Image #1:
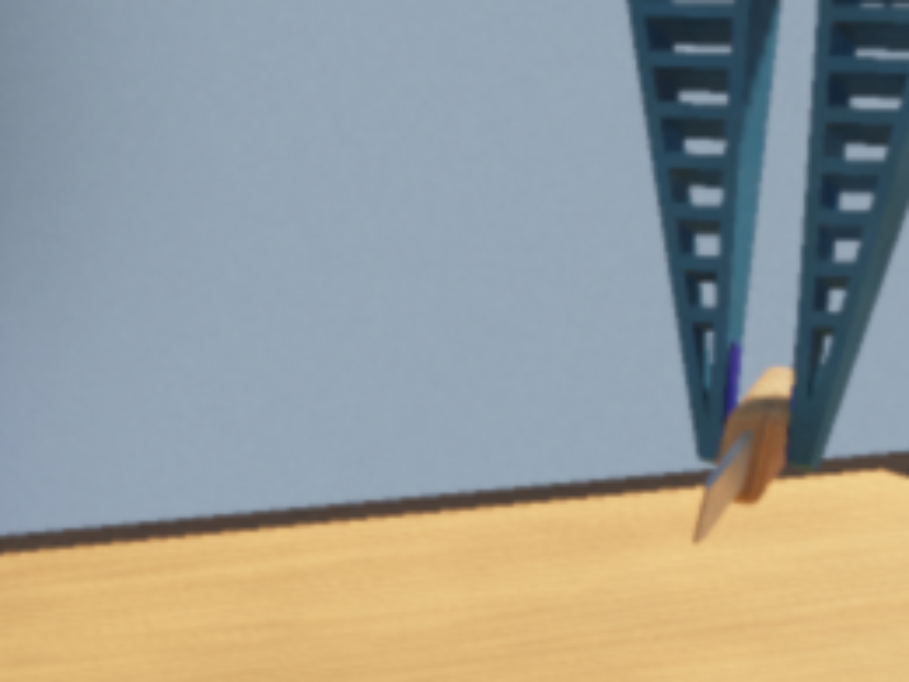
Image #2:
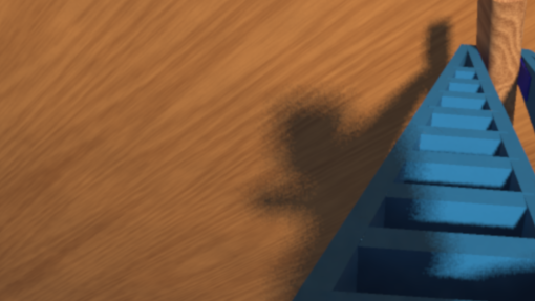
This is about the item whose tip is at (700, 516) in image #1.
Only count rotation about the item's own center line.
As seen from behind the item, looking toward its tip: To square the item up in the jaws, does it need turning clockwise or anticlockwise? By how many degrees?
Clockwise, 12.2°
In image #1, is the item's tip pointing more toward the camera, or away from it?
Toward
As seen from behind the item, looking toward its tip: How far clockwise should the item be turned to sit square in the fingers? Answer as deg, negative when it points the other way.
12.2
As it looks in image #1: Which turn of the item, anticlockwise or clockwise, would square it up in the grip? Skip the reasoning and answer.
Anticlockwise
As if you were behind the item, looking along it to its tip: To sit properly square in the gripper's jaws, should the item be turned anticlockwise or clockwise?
Clockwise
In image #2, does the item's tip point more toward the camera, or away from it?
Away
